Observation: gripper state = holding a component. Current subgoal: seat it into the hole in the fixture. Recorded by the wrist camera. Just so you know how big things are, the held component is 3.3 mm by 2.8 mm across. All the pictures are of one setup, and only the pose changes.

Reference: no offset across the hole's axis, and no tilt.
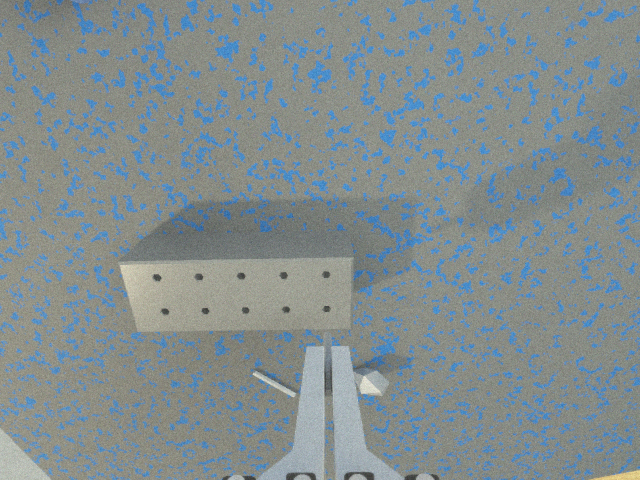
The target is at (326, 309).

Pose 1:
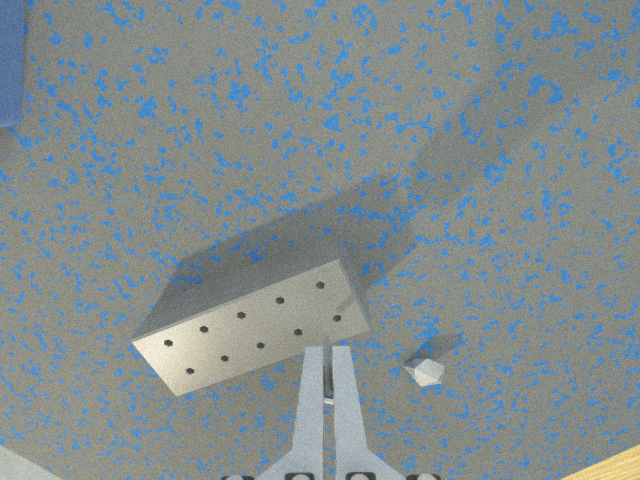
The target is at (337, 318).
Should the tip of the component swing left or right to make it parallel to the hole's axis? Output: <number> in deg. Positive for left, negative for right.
-2
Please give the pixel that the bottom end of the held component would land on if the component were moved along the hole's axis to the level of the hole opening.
(324, 323)

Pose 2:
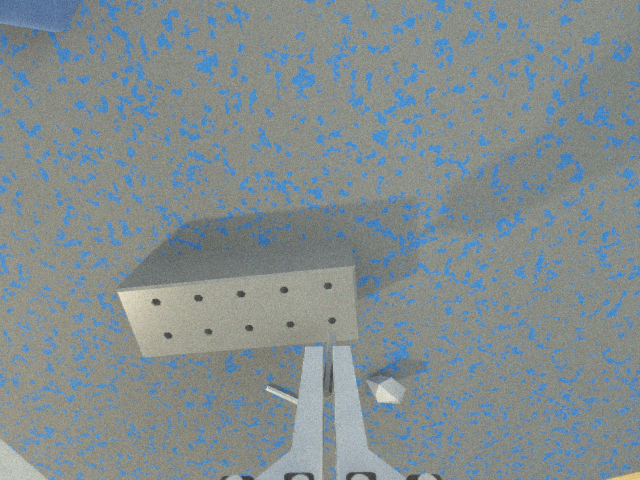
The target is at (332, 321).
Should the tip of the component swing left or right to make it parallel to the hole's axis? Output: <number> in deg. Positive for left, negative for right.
5
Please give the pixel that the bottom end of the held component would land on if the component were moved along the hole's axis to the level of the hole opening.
(331, 318)

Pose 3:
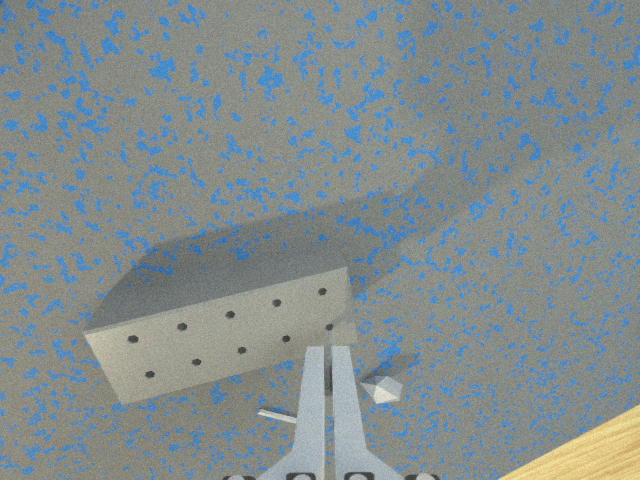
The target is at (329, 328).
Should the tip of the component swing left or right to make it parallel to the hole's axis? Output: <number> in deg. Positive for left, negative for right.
11
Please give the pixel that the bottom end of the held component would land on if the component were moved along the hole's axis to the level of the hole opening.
(325, 329)

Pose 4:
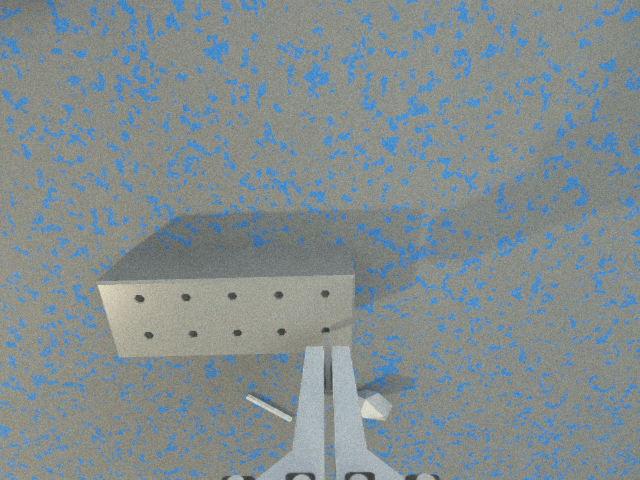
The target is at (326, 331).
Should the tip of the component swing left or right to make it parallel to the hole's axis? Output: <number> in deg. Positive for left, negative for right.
0
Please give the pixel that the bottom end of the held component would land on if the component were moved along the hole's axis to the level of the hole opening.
(326, 331)

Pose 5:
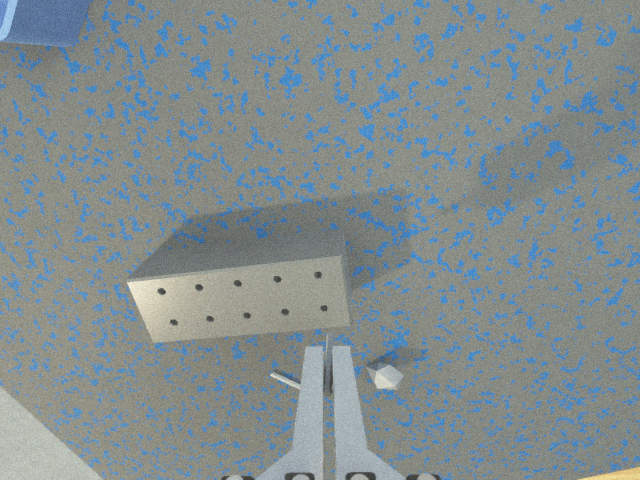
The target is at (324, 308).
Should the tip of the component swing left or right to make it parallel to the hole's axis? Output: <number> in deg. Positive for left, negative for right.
0
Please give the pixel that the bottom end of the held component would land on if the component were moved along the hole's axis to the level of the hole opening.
(332, 306)

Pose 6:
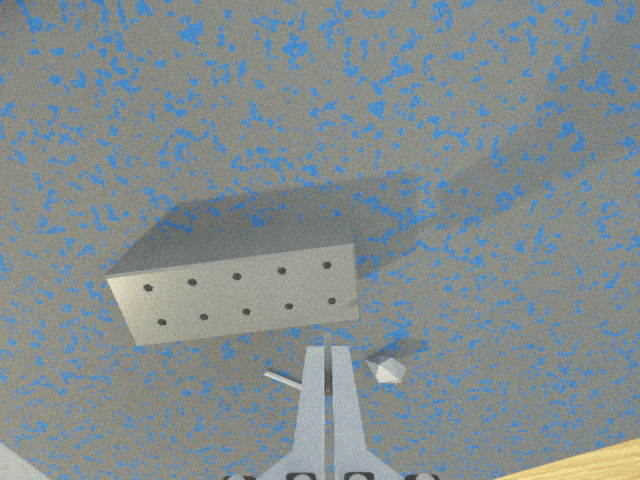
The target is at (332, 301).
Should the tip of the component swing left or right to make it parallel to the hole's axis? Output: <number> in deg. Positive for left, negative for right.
2
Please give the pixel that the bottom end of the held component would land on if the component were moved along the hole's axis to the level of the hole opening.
(326, 318)

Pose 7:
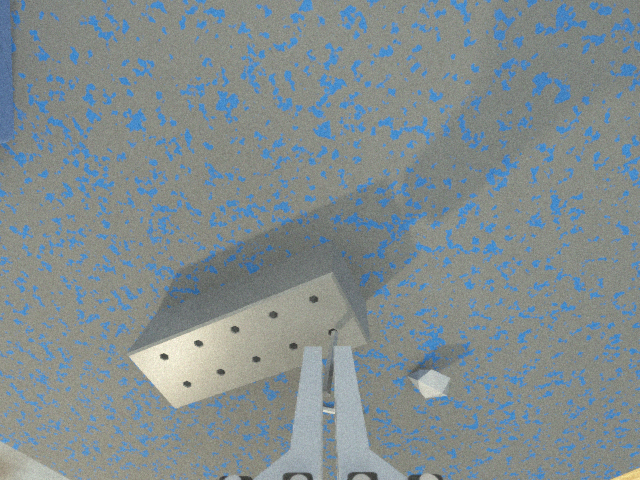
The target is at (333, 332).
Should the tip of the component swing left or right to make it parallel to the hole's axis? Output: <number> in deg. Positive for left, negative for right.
5
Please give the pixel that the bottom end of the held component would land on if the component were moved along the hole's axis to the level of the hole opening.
(334, 330)
